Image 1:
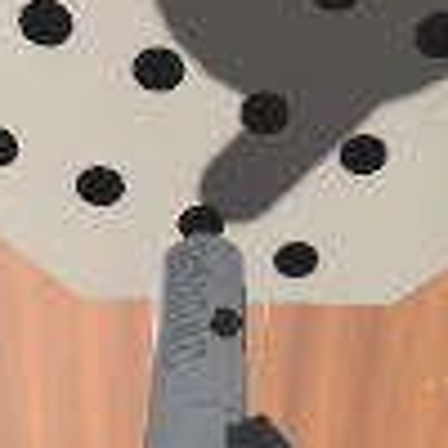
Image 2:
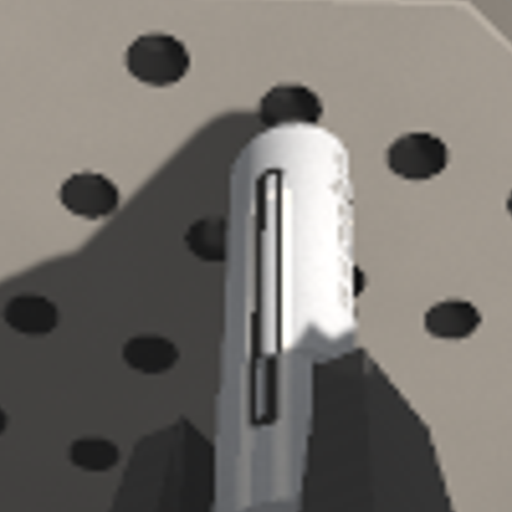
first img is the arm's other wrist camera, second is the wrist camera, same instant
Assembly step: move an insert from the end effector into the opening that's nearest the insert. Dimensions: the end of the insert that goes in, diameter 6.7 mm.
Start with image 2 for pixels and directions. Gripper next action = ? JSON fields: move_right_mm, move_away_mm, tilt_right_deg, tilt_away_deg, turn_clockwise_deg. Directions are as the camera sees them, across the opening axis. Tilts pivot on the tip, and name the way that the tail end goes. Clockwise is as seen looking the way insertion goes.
{"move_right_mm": 0.0, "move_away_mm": 0.0, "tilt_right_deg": 0, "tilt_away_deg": 0, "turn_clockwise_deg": 0}
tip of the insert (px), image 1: (200, 246)
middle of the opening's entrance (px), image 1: (201, 224)
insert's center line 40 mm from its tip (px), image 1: (198, 425)
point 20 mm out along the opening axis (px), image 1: (199, 302)
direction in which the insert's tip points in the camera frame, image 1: [-0.06, -0.62, 0.78]
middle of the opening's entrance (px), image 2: (290, 109)
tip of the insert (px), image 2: (289, 139)
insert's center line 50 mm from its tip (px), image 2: (289, 453)
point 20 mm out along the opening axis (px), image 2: (289, 215)
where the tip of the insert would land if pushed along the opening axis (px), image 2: (290, 109)
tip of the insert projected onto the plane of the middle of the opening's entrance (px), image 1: (201, 224)
